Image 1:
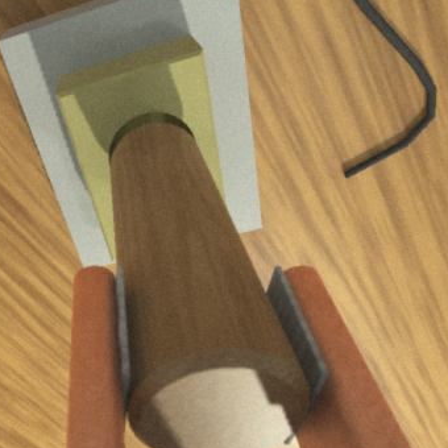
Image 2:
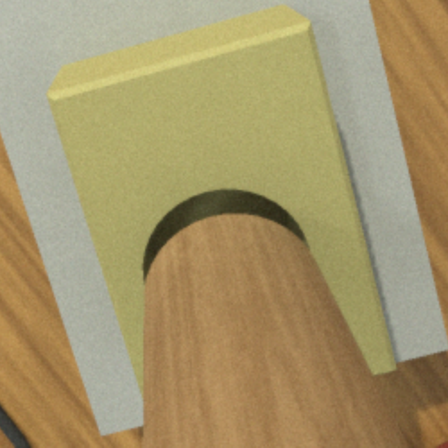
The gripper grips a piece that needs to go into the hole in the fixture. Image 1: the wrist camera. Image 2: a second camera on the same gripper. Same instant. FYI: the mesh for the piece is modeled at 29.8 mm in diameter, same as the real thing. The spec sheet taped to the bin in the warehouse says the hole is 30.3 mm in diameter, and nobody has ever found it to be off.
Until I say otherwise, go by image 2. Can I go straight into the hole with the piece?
Yes. It's lined up and straight, so slide it straight in.
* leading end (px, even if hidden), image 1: (154, 164)
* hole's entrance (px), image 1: (152, 156)
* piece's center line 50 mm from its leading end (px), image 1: (176, 250)
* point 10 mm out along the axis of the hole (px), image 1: (155, 168)
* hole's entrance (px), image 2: (227, 268)
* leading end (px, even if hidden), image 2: (232, 291)
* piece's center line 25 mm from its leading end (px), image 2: (257, 401)
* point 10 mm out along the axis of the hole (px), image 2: (234, 301)
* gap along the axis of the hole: 7.1 mm
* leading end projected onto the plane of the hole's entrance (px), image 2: (227, 268)
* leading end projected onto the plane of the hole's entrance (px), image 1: (152, 156)
